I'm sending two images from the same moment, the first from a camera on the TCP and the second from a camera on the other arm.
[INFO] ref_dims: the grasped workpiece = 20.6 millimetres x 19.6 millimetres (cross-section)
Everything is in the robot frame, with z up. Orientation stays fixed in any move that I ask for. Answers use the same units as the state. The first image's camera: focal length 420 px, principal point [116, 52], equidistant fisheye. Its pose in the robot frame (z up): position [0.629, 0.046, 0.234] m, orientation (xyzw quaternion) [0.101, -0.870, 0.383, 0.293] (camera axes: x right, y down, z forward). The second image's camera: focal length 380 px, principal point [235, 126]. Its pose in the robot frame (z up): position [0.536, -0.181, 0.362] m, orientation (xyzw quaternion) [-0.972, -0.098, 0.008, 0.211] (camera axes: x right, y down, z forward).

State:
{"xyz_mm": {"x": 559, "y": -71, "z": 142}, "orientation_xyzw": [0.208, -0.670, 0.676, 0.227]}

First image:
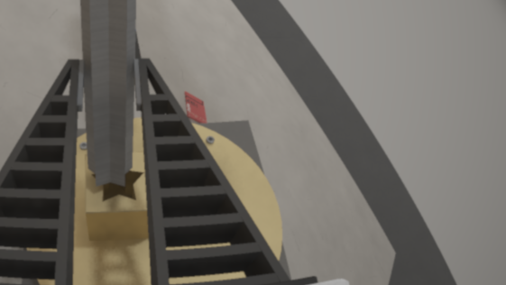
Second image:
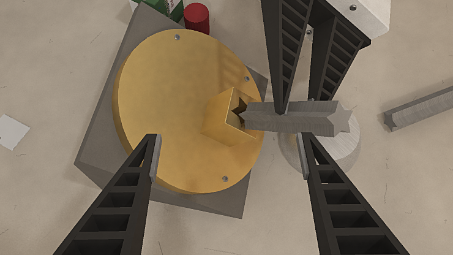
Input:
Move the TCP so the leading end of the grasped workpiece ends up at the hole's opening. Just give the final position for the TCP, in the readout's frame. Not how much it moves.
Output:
{"x": 554, "y": -69, "z": 141}
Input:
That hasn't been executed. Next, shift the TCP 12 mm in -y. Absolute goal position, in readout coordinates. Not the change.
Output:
{"x": 559, "y": -83, "z": 142}
